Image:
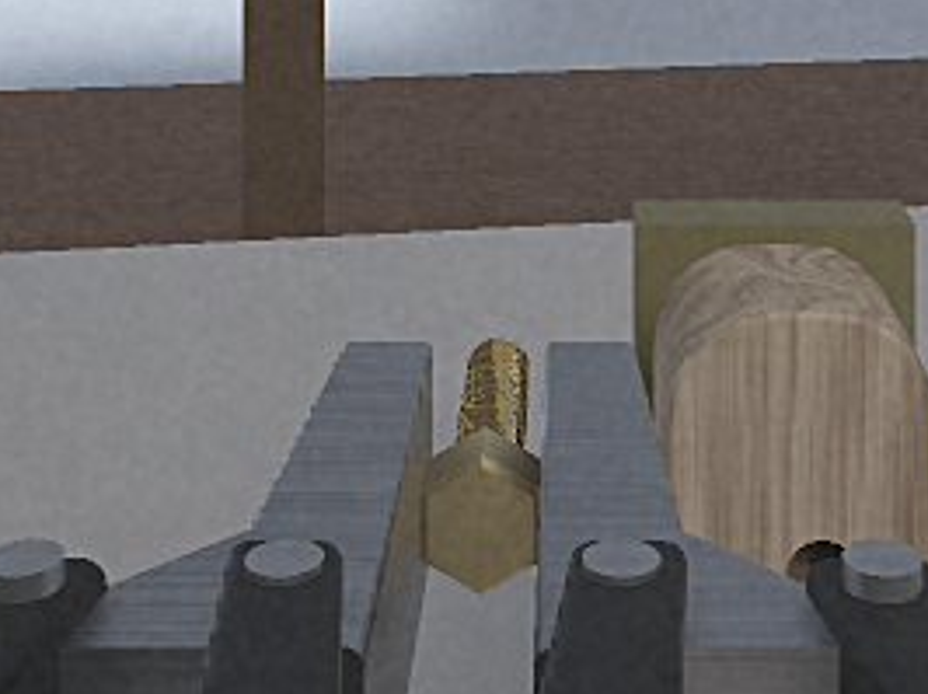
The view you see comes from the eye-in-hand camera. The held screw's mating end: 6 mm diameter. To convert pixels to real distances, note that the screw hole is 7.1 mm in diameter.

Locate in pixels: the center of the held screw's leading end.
(498,366)
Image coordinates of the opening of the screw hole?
(822,576)
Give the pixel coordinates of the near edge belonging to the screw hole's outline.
(817,540)
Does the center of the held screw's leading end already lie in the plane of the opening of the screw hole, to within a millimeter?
no
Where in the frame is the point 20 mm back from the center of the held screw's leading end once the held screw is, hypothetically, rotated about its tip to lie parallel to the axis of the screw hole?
(488,458)
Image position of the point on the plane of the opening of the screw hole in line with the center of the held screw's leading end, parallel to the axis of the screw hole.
(500,351)
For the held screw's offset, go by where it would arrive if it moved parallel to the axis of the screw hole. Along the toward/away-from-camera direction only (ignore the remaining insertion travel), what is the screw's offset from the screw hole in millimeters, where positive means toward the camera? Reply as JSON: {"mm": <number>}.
{"mm": 26}
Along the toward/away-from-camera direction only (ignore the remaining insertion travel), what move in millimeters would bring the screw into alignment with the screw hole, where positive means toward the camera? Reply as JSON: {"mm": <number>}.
{"mm": -26}
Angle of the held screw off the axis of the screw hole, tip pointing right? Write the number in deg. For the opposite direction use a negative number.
0
